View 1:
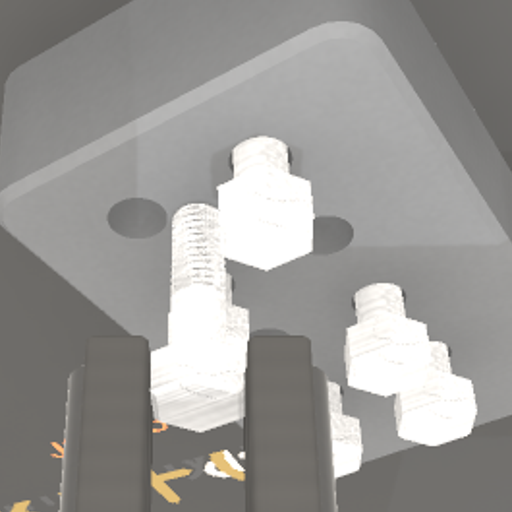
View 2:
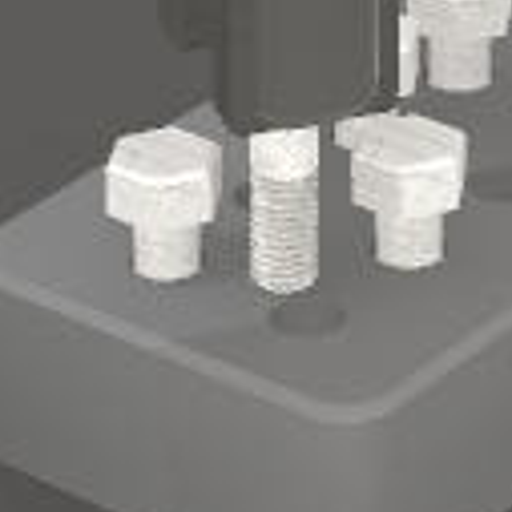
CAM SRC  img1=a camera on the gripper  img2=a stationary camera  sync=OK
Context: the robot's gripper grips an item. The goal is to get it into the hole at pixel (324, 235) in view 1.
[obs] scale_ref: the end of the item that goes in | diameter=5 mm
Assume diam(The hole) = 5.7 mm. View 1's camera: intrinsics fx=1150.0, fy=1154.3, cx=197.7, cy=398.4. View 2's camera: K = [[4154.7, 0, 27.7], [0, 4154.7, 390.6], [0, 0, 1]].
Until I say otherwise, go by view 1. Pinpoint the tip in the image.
[198, 219]

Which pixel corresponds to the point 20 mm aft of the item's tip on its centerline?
[198, 401]

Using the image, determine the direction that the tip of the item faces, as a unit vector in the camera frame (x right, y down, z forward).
[0.00, -0.84, 0.54]

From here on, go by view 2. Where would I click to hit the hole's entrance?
[269, 195]

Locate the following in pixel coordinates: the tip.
[283, 276]

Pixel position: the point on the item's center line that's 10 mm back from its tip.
[284, 159]

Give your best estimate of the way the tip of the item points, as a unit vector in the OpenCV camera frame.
[0.03, 0.83, 0.55]

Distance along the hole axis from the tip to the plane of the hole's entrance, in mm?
0.2 mm

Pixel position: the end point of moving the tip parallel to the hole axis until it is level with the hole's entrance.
[283, 278]

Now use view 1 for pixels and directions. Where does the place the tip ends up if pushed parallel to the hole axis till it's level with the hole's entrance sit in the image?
[198, 218]

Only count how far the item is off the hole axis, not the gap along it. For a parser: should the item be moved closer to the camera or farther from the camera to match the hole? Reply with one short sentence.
It should be moved farther from the camera.

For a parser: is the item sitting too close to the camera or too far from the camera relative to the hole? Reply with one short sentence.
It is too close to the camera.

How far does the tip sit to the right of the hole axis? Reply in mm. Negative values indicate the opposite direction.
-11.8

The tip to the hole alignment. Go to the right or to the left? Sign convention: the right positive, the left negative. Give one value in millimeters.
11.8

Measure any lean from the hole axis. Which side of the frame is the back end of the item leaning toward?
Left

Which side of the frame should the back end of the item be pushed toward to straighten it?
Right

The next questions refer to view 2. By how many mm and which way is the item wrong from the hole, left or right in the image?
1.0 mm right

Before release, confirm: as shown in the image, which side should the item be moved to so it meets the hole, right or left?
Left
